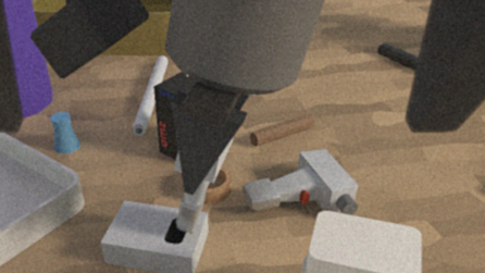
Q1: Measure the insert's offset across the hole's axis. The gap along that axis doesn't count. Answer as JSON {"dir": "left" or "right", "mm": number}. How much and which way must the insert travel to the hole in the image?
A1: {"dir": "left", "mm": 6.0}

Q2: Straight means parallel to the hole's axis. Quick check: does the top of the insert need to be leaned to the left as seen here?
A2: Yes.

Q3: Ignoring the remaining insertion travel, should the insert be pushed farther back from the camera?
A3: No.

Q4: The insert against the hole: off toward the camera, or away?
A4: away
